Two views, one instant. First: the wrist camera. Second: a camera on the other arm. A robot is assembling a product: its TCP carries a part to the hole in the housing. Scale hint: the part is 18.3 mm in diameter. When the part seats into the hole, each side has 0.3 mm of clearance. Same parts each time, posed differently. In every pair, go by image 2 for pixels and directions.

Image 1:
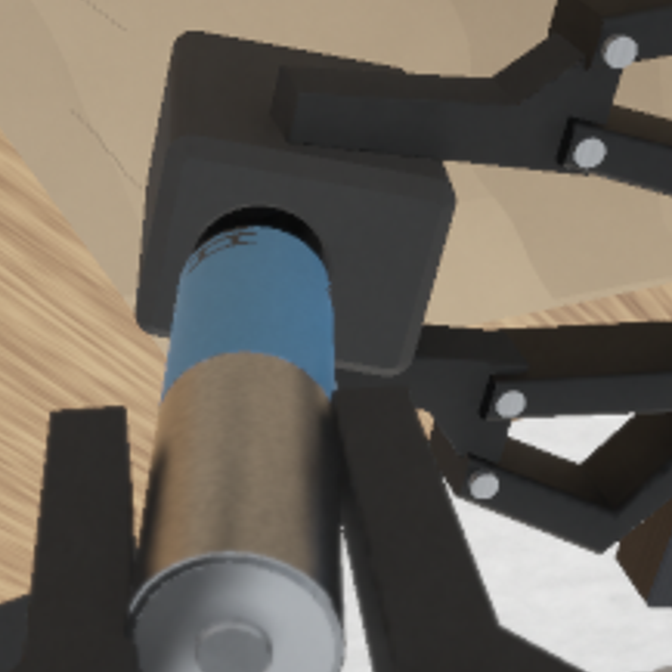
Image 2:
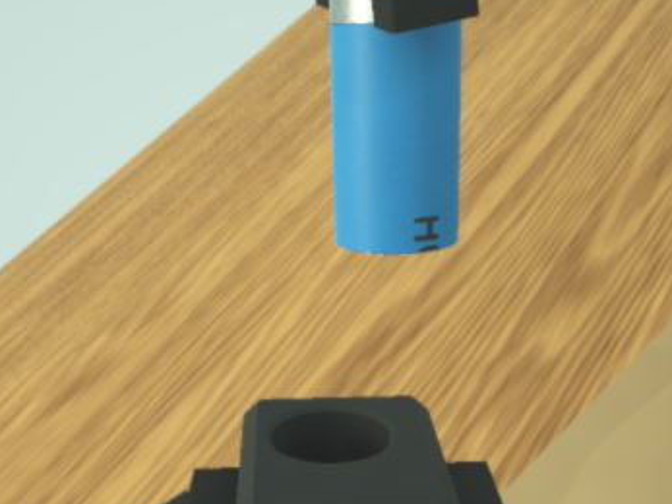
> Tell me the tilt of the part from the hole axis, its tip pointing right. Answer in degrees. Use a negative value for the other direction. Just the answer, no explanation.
+1
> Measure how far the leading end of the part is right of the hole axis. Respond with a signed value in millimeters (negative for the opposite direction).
+10
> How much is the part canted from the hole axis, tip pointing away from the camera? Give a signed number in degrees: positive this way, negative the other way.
-3
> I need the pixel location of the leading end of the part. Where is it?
[396, 242]
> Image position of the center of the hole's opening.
[330, 432]

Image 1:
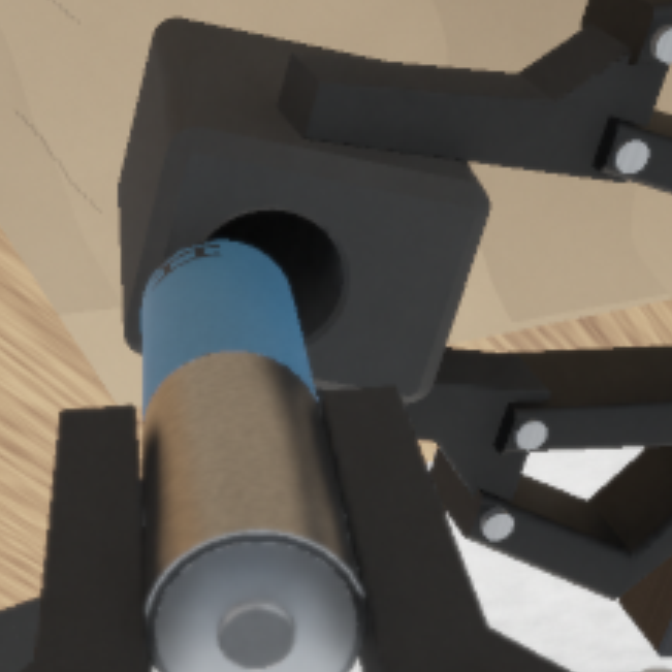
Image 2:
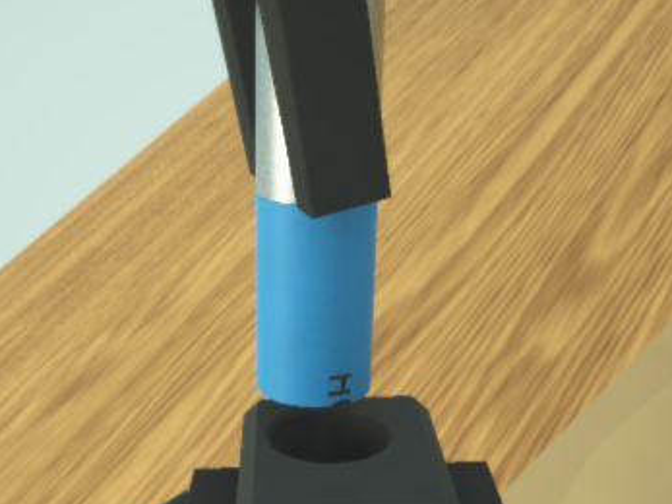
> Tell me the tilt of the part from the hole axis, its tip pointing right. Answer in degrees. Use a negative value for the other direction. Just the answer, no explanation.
-2
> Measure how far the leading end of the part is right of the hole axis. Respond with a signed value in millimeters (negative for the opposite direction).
-3
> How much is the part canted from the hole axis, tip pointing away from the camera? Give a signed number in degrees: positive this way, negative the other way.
-2
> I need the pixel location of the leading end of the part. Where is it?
[313, 386]
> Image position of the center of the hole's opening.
[330, 432]

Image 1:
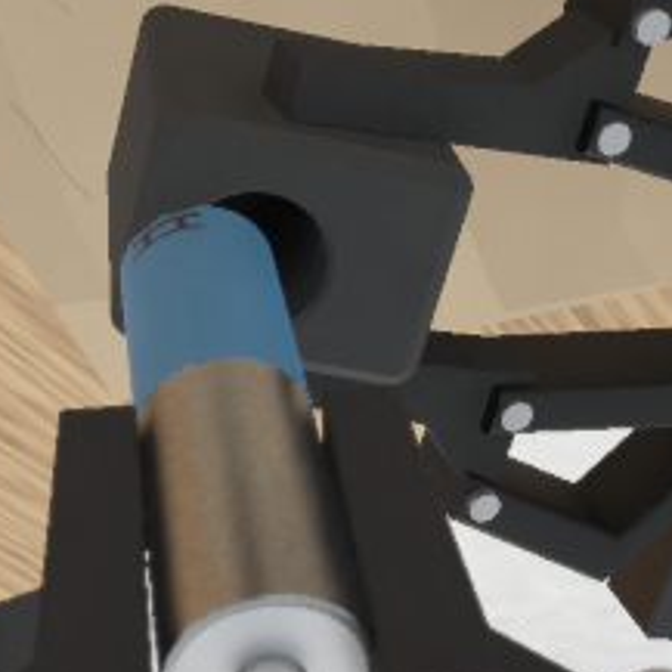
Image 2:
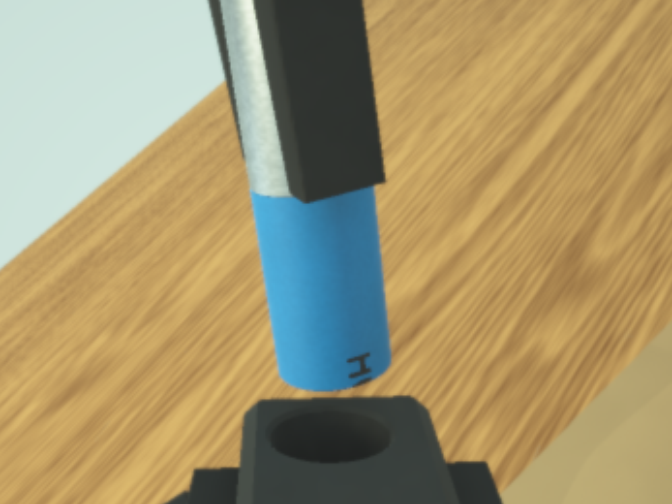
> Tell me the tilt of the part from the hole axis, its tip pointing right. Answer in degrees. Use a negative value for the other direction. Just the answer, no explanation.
+6
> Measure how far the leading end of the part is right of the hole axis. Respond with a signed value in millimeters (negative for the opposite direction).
+1
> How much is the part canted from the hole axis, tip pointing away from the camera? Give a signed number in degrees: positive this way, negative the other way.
+4
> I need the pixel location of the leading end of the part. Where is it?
[335, 366]
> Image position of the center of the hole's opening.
[330, 432]

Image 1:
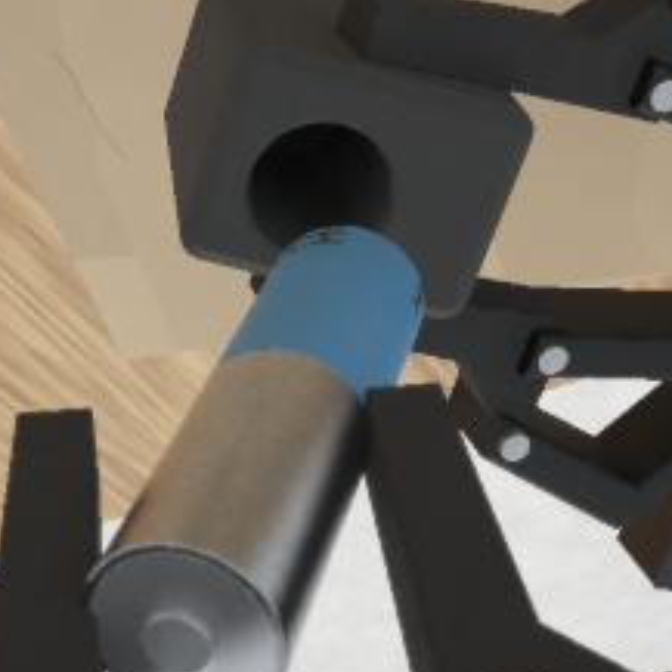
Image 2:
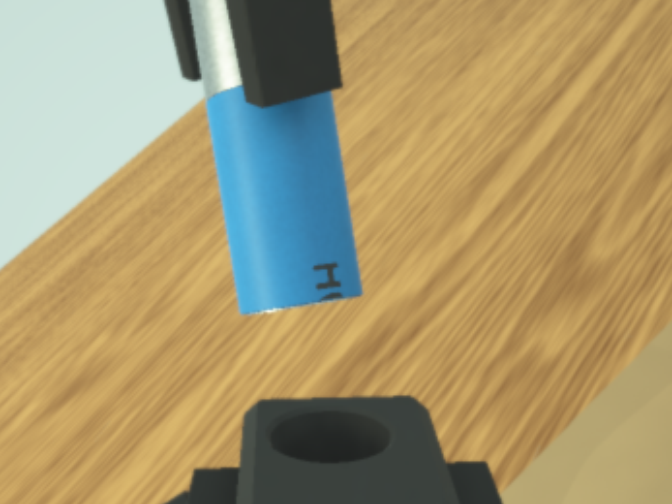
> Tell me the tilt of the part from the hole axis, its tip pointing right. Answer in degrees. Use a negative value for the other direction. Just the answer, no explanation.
+8
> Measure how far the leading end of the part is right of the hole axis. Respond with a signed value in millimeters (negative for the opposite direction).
-4
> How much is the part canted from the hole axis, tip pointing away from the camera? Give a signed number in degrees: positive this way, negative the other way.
-19
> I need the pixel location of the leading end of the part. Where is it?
[301, 306]
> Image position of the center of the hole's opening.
[330, 432]

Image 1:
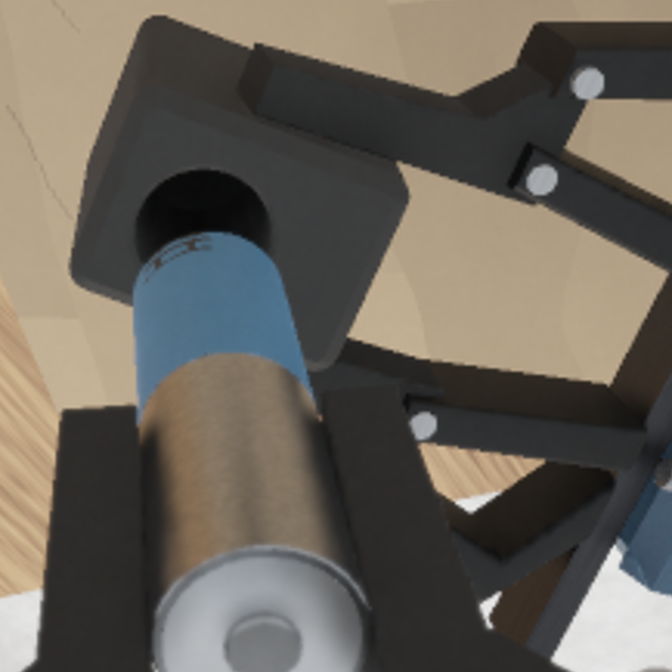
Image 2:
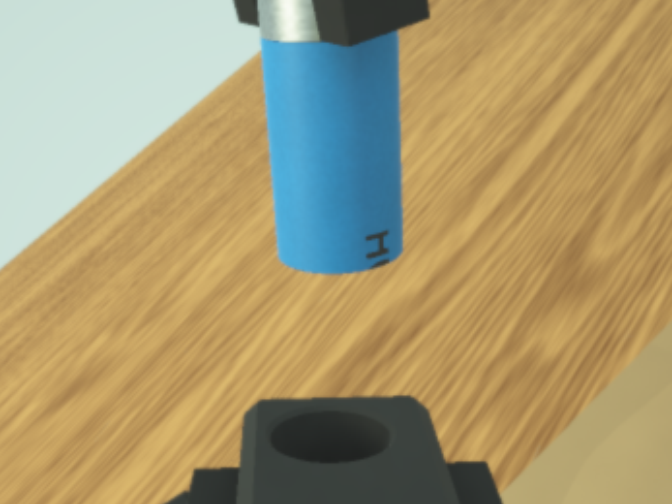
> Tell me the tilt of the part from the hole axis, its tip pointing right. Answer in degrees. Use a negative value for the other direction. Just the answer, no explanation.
+3
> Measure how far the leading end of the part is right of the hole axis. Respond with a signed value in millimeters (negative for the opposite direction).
+2
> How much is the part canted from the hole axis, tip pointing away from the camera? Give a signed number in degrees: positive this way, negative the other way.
+4
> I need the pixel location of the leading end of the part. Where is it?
[340, 253]
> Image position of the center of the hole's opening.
[330, 432]

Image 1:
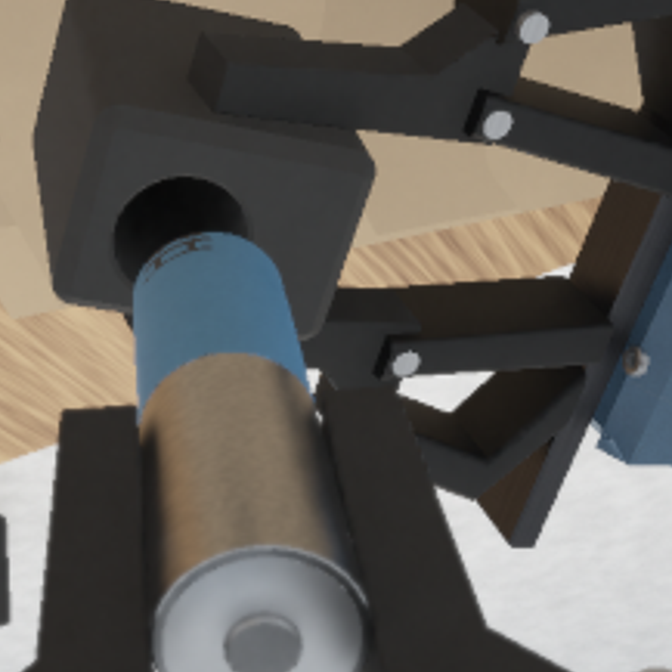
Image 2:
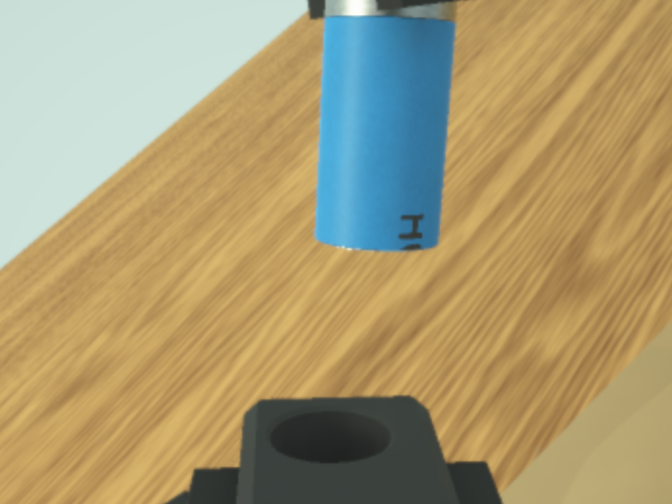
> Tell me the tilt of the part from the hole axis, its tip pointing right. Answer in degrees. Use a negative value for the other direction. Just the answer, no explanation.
-3
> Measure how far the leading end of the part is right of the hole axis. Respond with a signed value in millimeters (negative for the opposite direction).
+7
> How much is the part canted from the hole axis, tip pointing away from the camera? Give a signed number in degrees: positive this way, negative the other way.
-6
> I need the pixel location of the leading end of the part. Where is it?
[376, 242]
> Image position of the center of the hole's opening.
[330, 432]
